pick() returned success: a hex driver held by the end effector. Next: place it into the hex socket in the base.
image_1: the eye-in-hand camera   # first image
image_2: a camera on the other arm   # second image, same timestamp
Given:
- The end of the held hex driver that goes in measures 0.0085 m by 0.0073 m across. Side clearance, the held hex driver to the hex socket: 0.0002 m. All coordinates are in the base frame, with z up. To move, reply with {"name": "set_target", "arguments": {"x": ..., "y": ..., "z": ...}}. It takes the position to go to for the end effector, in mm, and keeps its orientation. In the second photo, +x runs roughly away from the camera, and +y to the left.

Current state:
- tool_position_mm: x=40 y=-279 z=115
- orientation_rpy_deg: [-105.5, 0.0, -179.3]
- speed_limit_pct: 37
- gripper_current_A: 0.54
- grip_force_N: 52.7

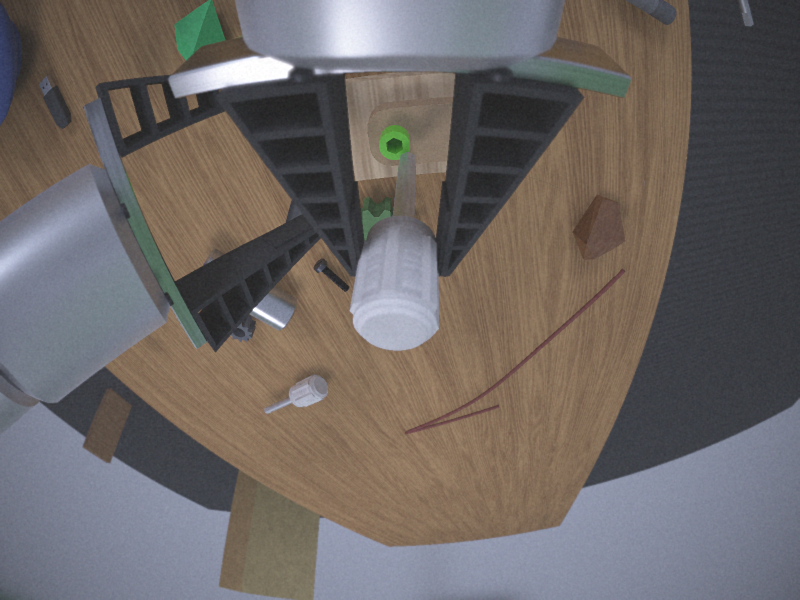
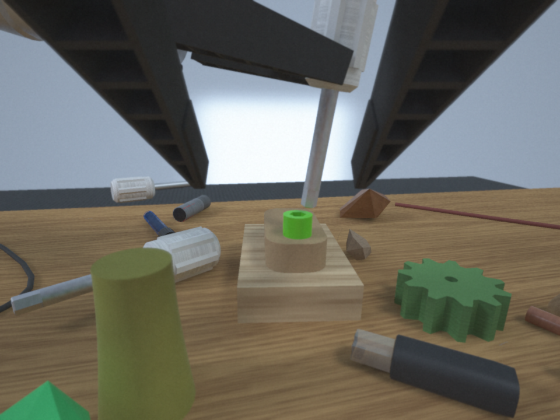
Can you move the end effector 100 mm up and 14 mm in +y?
{"name": "set_target", "arguments": {"x": 40, "y": -265, "z": 215}}
